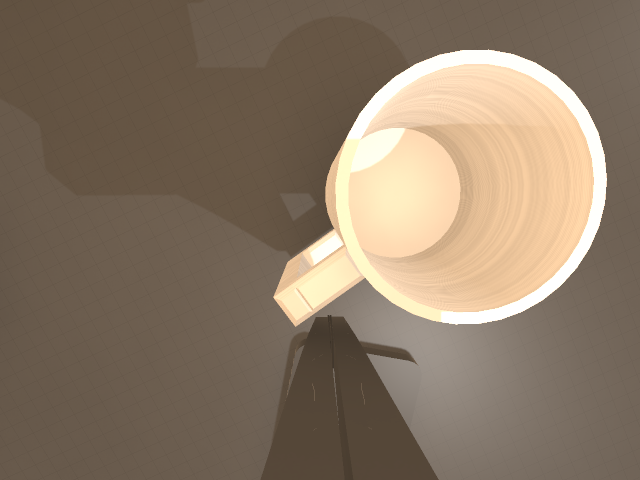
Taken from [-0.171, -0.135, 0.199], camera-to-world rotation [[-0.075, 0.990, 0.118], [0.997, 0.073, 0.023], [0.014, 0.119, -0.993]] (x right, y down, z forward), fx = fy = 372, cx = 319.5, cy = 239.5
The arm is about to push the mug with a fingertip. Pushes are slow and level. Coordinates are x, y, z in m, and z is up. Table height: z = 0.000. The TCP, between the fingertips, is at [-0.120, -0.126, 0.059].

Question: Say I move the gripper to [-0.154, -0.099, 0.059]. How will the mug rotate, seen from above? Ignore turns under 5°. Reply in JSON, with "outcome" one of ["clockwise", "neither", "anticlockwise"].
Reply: {"outcome": "anticlockwise"}

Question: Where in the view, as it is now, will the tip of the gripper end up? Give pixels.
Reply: [405, 247]

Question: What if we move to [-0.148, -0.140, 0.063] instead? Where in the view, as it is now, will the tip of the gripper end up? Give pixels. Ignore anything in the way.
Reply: [295, 255]

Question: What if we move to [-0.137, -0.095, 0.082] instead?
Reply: [429, 308]

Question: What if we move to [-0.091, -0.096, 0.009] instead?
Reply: [376, 349]
